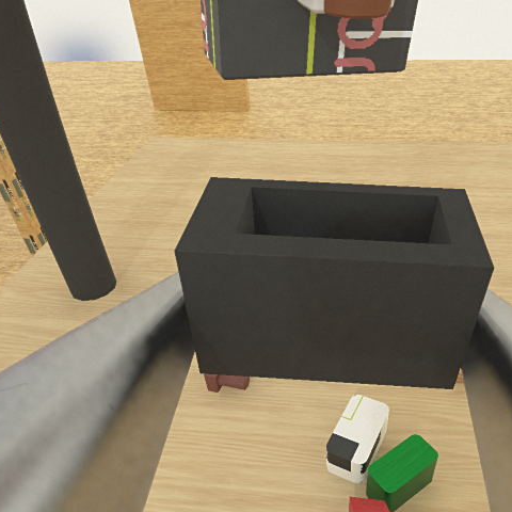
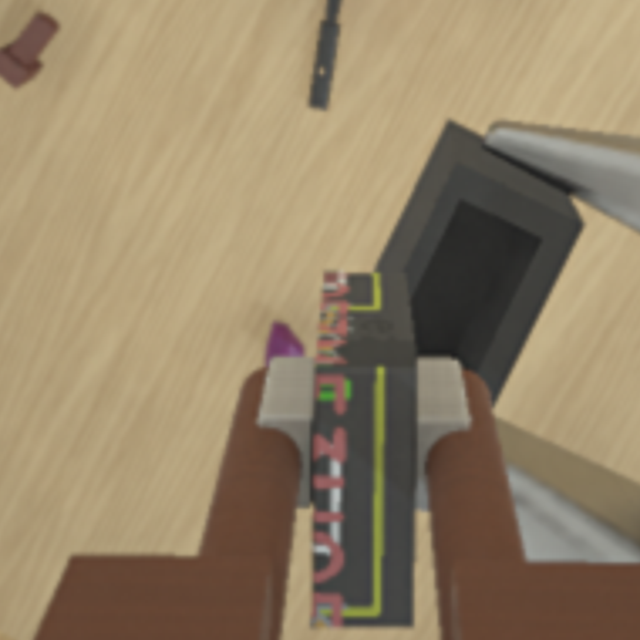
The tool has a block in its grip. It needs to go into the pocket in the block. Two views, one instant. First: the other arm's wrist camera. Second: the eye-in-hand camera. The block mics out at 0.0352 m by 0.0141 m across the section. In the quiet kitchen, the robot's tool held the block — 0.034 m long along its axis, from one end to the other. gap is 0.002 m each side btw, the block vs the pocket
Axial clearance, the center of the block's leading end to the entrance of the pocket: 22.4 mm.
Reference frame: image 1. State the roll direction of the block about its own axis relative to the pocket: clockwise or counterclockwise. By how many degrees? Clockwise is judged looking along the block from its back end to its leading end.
Counterclockwise, 25 degrees
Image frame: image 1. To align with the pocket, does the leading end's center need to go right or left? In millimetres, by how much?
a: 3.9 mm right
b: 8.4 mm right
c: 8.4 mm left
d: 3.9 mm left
b
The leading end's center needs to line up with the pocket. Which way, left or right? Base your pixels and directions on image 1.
Right
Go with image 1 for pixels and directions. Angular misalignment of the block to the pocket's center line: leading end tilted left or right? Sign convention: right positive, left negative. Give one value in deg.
-3
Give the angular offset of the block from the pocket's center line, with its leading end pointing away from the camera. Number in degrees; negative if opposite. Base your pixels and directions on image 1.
1
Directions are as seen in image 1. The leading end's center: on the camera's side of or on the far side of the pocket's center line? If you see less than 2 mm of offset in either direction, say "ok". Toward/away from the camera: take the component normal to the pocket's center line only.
Far side
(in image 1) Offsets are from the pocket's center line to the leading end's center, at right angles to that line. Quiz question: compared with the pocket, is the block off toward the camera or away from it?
Away from it
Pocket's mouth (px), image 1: (343, 213)
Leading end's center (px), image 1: (305, 64)
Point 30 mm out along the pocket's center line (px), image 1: (355, 41)
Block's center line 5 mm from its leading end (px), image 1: (307, 35)
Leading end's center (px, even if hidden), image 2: (363, 373)
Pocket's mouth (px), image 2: (458, 306)
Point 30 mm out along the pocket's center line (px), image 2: (470, 392)
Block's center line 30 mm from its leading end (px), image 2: (364, 480)
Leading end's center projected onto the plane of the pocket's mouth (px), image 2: (367, 311)
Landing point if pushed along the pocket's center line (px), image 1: (304, 175)
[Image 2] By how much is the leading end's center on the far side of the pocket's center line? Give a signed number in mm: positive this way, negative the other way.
0.6
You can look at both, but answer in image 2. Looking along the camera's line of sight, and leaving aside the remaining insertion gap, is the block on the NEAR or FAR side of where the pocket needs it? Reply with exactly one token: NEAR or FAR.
FAR
